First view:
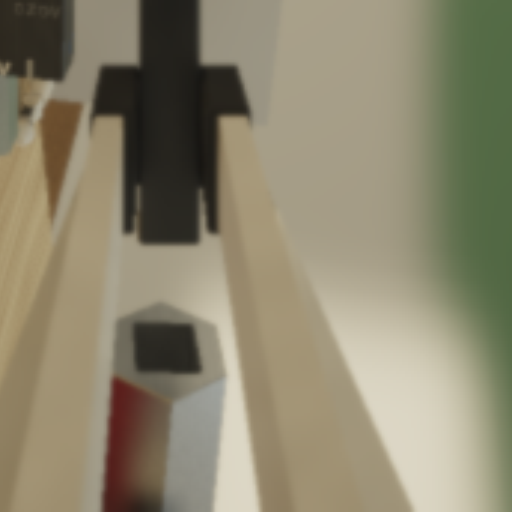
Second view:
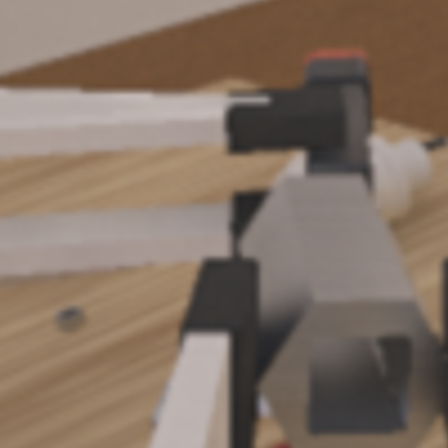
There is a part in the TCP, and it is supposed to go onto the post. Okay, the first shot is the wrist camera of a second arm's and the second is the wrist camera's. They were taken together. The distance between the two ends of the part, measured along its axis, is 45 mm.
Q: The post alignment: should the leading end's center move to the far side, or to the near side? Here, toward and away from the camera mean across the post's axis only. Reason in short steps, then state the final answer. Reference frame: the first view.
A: The first view: leading end at (166, 346), post at (169, 232)
The second view: leading end at (318, 240), post at (340, 199)
Let g be the gap along the axis, d the offset away from the first view's camera, and s the offset to the right in the first view
s ≈ -0.6 mm
In the first view it looks 19.9 mm out along the axis: 0.9 g - 0.43 d = 19.9
In the second view it looks -3.7 mm across the axis (right is positive): 1.0 d - 0.04 s = -3.7
Solving: g = 20.3 mm, d = -3.7 mm
Final answer: far side
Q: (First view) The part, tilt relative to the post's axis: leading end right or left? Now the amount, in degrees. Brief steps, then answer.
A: Leading end at (166, 346)
30 mm back along its center line: (152, 488)
If it were straight, that would be at (166, 506)
The difference has a component of 13.6 px left
At about 5.01 px/mm, that's 13.6 / 5.01 = 2.7 mm
Its tail end leans asin(2.7 / 30) = 5° that way, so its leading end points right
Final answer: 5° right
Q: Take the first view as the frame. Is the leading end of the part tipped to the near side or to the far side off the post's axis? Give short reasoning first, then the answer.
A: Leading end at (166, 346)
30 mm back along its center line: (152, 488)
If it were straight, that would be at (166, 506)
The difference has a component of 15.5 px to the far side
At about 4.2 px/mm, that's 15.5 / 4.2 = 3.7 mm
Its tail end leans asin(3.7 / 30) = 7° that way, so its leading end points to the near side
Final answer: near side
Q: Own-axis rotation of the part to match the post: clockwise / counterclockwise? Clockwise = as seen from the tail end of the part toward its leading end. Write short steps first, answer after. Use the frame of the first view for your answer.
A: Across its leading end, its midline runs from (109, 345) to (222, 348)
Matched to the post, that would run from (109, 341) to (222, 351)
So it's rolled about 5° clockwise
Final answer: counterclockwise
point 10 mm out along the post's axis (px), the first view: (169, 282)
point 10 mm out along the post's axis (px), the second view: (340, 216)
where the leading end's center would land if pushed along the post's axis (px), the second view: (319, 204)
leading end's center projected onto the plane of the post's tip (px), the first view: (166, 241)
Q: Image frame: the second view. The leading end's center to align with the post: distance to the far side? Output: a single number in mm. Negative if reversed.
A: -0.9
